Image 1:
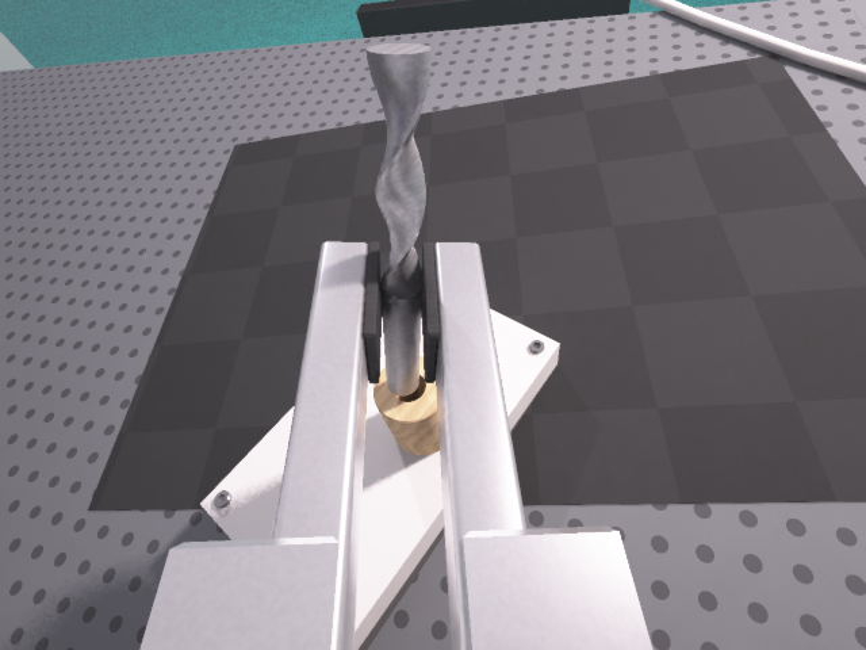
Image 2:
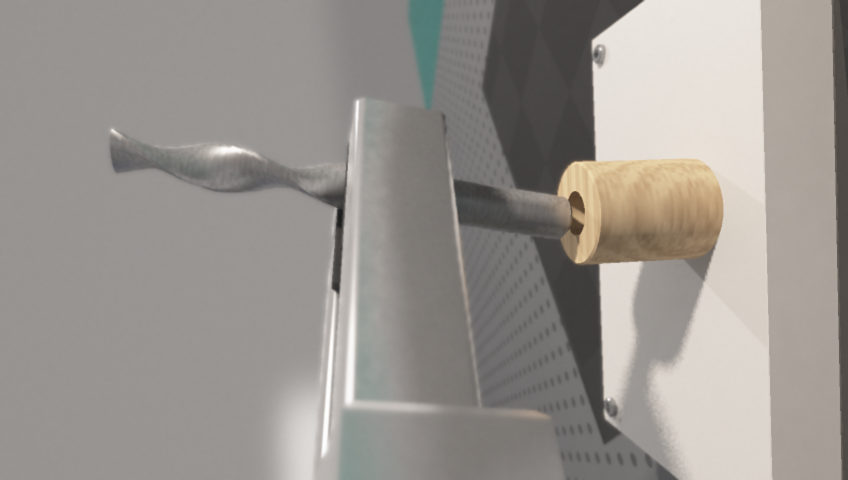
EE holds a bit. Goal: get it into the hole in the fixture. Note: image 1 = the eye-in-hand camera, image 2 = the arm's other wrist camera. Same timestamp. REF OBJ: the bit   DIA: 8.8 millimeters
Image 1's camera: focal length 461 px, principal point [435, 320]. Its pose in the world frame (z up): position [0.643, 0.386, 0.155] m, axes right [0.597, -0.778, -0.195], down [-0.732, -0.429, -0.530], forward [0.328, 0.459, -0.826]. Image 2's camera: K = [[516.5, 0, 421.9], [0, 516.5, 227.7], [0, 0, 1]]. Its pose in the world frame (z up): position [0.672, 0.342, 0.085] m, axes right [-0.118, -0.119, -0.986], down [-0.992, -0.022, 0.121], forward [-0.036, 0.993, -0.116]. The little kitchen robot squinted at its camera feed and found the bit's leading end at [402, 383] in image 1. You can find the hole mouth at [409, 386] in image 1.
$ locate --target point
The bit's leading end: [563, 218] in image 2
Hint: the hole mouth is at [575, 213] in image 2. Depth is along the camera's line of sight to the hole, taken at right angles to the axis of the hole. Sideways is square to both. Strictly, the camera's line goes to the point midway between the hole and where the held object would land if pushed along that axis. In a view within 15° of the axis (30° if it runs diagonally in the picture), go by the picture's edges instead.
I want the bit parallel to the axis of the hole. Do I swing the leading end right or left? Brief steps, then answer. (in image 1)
Leading end at [402, 383]
50 mm back along its center line: [401, 240]
If it were straight, that would be at [346, 255]
The difference has a component of 56.1 px right
At about 5.36 px/mm, that's 56.1 / 5.36 = 10.5 mm
Its rear end leans asin(10.5 / 50) = 12° that way, so its leading end points left
Answer: Right
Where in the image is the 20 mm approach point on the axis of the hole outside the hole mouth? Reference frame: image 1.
[393, 347]
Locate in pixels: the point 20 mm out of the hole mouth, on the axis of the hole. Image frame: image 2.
[478, 217]
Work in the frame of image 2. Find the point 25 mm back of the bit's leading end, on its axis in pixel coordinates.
[446, 201]
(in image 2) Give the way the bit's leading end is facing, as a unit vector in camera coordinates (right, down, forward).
[0.96, 0.13, 0.23]
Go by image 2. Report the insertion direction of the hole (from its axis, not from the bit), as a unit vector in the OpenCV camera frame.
[0.99, -0.05, 0.12]
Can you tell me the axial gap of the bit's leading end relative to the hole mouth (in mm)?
2.1
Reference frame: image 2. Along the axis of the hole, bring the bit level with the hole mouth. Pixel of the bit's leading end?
[573, 218]
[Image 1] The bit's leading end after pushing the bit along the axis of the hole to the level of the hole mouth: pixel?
[404, 387]
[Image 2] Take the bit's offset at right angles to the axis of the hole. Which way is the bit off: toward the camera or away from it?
Away from the camera, 1.2 mm.
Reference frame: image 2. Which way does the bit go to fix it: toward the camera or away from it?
Toward the camera, 1.2 mm.
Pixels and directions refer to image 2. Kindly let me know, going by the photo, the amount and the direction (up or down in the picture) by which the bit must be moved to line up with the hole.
Up, 0.9 mm
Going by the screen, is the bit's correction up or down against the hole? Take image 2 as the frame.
The correction is up on the screen.
